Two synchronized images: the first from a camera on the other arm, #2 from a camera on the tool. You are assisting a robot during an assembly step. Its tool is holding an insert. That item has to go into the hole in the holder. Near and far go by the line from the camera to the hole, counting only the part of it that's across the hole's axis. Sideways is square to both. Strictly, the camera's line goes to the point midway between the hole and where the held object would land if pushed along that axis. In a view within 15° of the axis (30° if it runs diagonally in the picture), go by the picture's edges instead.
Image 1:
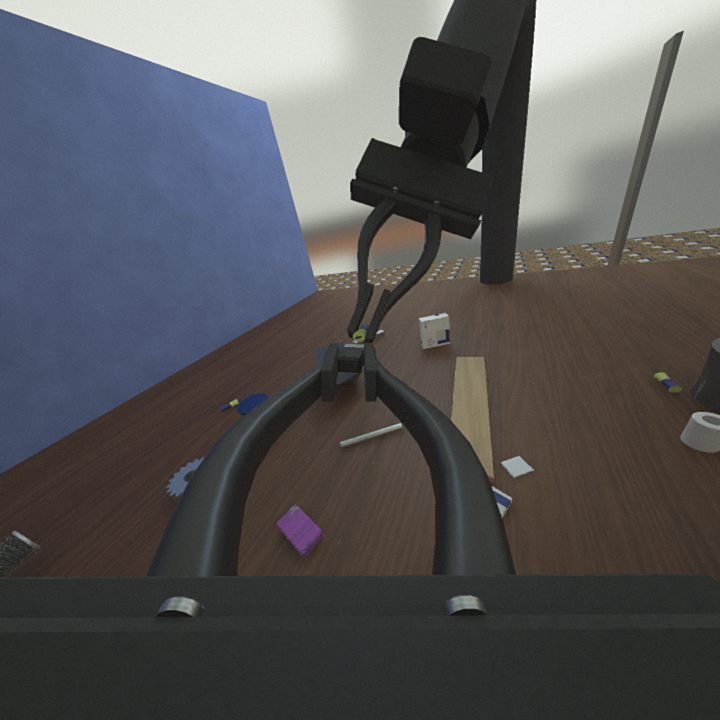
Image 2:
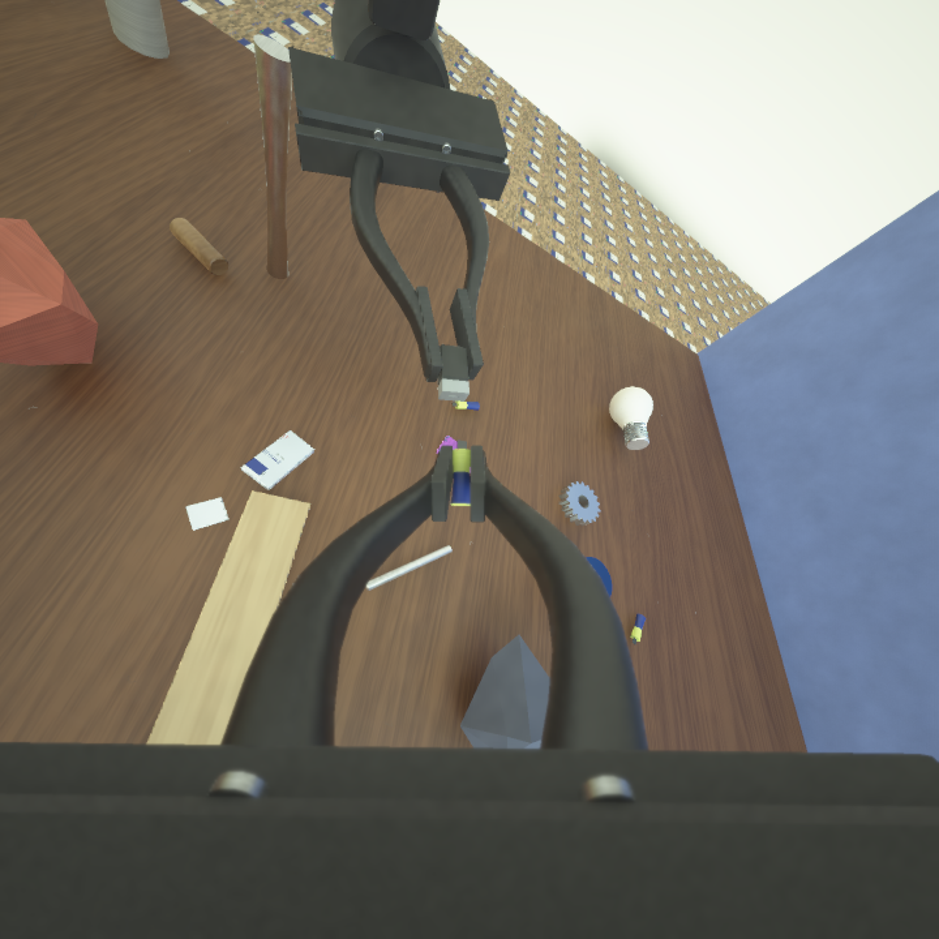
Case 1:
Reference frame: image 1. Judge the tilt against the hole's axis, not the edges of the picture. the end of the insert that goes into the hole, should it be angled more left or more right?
right
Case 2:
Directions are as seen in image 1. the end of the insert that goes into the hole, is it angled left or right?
left
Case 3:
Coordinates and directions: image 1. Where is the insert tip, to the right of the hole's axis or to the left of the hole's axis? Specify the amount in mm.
left, 3 mm
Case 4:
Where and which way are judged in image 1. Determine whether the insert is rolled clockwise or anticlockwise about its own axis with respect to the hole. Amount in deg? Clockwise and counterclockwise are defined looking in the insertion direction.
Can't tell exactly from this view: probably between 17 degrees clockwise and 18 degrees anticlockwise. A closer look or another angle would help.
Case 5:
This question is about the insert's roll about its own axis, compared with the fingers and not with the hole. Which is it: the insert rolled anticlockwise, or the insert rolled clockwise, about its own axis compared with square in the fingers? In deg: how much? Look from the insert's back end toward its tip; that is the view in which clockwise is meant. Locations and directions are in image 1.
Unclear from this view: probably between 34 degrees clockwise and 1 degree anticlockwise. I'd look again from closer, or from another side.
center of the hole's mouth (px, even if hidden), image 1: (355, 351)
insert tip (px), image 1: (357, 338)
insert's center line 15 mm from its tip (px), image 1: (362, 332)
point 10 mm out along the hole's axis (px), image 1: (358, 346)
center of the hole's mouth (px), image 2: (453, 396)
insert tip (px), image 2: (462, 440)
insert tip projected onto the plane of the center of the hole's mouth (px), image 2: (459, 395)
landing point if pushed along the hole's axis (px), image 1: (351, 348)
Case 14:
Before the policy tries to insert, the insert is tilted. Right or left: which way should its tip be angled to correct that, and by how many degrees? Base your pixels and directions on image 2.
Left, 4 degrees
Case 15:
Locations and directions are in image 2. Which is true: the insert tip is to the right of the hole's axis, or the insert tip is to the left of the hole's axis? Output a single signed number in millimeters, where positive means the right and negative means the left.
3
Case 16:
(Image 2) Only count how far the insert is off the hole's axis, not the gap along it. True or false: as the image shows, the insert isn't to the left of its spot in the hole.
True
